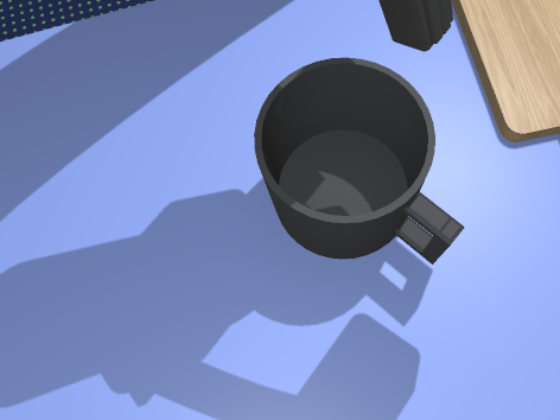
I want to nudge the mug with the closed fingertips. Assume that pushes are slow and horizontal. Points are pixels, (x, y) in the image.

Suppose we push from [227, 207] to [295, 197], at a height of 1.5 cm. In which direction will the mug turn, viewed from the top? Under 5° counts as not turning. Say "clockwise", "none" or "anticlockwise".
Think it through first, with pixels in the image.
In the image, it goes mostly right.
The center of mass is at [351, 177]. Projected to the push's height, it's at [350, 188].
The push's line passes through the center of mass.
Pushing right, through the center of mass, slides it with almost no turn.
Answer: none
